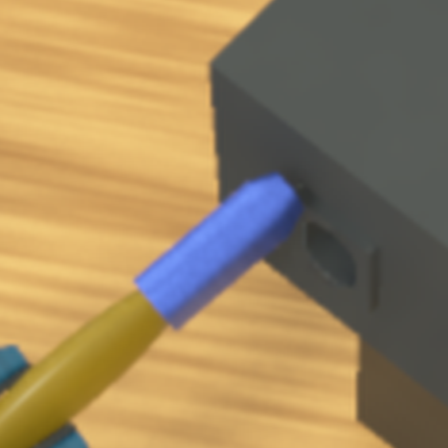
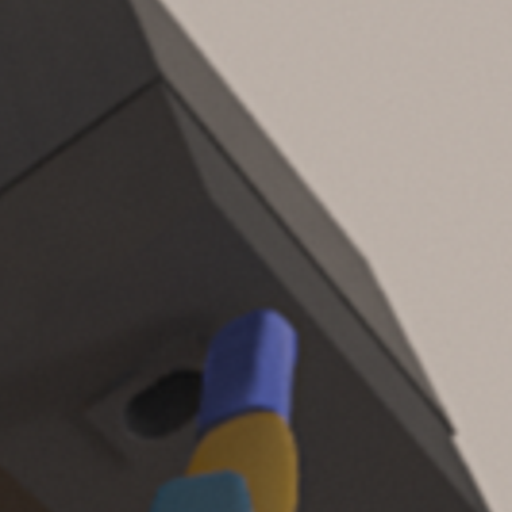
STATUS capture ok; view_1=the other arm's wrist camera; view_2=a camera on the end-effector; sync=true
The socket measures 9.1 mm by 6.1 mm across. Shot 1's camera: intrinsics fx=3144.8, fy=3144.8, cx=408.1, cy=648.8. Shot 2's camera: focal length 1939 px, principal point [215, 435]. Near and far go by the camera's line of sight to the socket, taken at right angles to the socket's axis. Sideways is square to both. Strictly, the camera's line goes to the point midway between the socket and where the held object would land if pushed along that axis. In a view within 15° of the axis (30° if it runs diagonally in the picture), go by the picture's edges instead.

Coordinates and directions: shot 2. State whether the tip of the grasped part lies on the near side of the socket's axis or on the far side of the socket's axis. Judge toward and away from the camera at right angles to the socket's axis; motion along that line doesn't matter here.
Near side
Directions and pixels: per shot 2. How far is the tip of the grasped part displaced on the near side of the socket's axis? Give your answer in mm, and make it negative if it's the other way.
6.3
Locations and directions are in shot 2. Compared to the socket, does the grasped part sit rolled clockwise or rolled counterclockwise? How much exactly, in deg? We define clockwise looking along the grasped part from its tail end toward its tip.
Clockwise, 3°
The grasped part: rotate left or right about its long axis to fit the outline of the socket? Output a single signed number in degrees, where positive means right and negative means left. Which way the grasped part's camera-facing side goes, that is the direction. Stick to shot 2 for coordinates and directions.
-3
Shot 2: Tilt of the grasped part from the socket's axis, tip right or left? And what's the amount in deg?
Right, 16°
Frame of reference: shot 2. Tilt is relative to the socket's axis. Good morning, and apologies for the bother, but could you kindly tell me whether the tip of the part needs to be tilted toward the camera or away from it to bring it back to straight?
Toward
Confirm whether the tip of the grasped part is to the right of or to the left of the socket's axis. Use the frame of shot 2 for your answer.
Right
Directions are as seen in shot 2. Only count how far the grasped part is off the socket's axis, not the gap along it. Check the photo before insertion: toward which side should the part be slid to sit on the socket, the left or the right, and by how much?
The left, 9.7 mm
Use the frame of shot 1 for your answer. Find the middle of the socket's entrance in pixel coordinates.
[329, 255]
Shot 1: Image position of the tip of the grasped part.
[289, 190]
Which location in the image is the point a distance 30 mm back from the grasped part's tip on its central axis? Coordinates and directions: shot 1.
[30, 412]
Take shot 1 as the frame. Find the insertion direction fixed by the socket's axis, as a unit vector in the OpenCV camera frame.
[0.65, -0.71, 0.27]
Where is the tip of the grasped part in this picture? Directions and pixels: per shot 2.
[253, 328]
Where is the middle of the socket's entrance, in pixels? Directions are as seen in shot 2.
[168, 405]
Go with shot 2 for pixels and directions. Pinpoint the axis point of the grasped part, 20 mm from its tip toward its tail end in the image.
[238, 468]
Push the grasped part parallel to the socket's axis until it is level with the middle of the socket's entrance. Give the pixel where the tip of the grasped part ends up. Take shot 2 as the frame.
[249, 318]
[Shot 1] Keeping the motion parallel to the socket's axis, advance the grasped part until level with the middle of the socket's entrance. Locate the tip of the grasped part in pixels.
[302, 177]
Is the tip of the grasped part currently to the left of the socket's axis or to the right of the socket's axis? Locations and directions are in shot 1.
Left
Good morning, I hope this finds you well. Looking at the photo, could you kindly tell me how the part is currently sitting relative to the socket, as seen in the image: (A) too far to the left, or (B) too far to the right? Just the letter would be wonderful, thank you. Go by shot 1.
A
